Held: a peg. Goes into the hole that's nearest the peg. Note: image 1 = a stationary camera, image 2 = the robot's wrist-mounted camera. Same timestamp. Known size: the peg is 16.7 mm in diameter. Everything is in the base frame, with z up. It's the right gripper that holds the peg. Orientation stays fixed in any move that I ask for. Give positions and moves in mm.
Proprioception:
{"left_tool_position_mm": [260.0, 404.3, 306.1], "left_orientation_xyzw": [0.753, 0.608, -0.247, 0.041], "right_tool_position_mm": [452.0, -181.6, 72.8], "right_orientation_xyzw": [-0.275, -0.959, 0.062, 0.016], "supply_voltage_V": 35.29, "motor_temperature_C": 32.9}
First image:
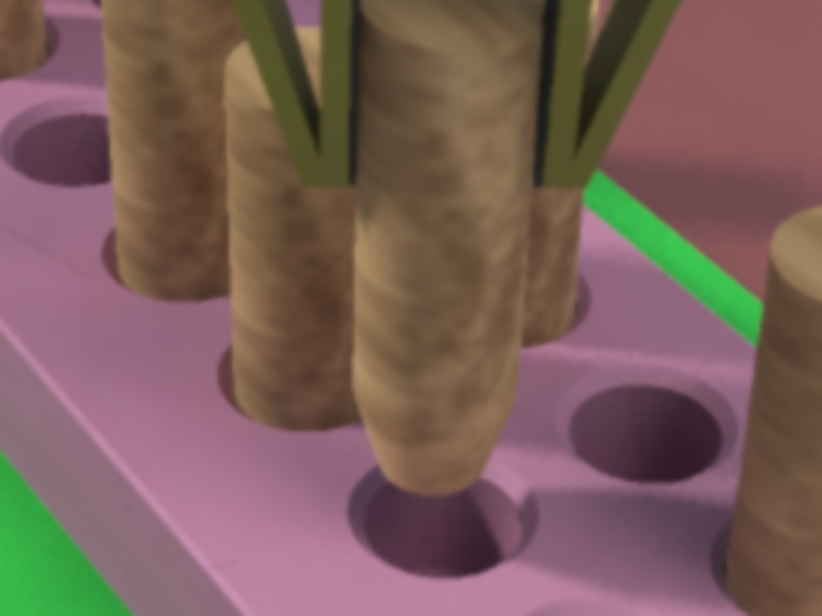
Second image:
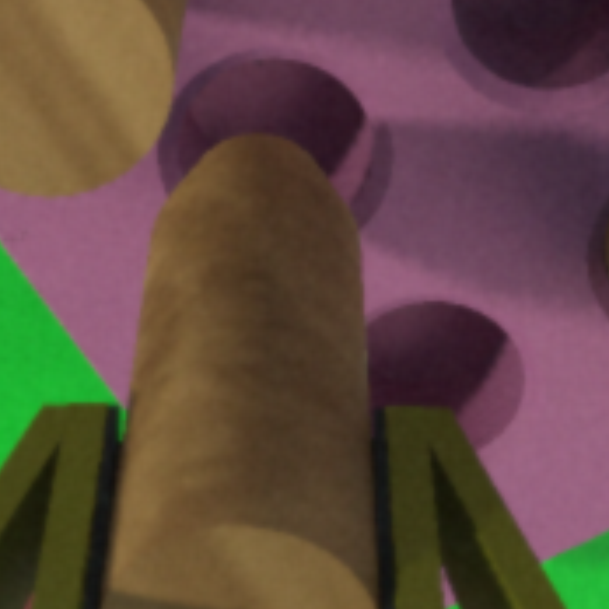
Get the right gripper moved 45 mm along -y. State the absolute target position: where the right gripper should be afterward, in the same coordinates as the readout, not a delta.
[452.0, -226.6, 72.8]
